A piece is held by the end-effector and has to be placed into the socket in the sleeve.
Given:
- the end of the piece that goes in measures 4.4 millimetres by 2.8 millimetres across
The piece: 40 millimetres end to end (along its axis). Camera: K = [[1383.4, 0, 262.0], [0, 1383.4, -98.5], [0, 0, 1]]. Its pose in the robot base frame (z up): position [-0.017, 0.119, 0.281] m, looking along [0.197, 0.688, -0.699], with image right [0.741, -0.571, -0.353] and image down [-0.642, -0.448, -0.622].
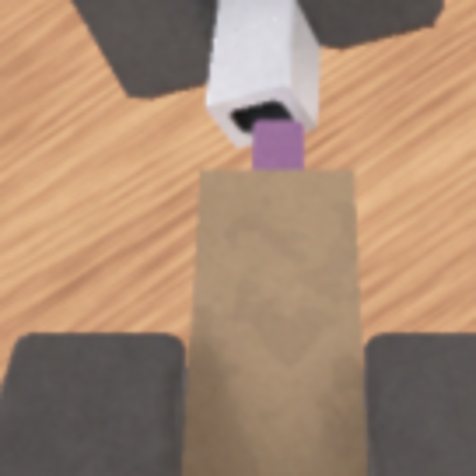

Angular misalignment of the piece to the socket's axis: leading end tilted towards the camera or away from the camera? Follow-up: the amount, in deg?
away, 2 degrees
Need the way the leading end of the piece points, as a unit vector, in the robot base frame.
[0.58, 0.80, -0.12]
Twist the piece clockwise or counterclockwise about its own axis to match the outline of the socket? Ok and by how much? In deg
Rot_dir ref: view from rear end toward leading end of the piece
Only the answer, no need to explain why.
counterclockwise, 24 degrees
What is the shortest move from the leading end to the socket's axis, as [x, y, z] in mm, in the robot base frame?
[-1.4, 1.1, 0.0]
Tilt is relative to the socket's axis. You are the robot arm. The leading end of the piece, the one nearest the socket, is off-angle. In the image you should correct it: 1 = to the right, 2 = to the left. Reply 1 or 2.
1
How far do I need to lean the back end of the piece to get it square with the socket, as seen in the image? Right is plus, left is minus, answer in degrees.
-3°
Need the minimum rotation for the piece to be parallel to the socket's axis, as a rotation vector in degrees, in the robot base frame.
[0, -1, -4]
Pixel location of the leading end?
x=278, y=130
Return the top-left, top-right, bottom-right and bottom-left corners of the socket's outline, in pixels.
x=228, y=112, x=278, y=100, x=294, y=121, x=244, y=133
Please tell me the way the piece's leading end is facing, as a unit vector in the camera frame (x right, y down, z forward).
[0.02, -0.66, 0.75]
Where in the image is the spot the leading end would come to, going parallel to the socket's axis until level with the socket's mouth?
x=280, y=113
